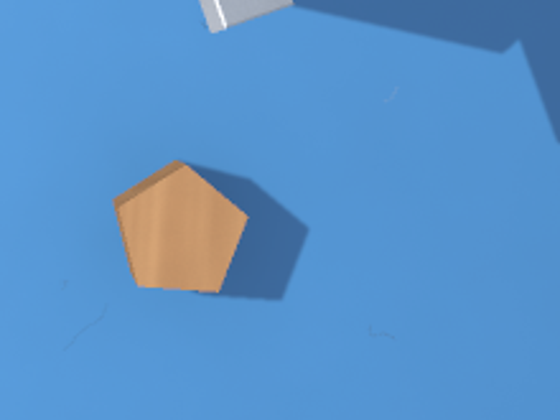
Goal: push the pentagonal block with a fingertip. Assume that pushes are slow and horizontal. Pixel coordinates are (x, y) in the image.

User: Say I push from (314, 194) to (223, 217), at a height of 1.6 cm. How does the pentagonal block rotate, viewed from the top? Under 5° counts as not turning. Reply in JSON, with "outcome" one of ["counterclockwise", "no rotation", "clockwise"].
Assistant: {"outcome": "no rotation"}
